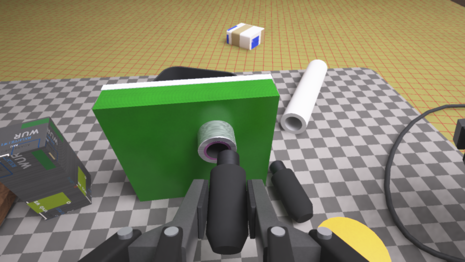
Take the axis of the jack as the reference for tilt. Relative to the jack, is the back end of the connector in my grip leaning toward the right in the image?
No
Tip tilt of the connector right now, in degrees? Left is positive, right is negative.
-7.2°
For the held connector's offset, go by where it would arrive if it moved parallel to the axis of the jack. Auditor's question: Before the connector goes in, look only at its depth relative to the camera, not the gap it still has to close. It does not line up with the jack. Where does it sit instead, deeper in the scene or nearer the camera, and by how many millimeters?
Deeper in the scene, 1.6 mm
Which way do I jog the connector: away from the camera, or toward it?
toward
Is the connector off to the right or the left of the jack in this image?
The right
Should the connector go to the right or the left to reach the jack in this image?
The left
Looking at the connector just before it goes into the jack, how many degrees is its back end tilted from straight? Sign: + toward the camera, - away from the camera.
-4.1°
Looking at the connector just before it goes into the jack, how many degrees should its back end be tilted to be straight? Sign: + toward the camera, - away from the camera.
+4.1°
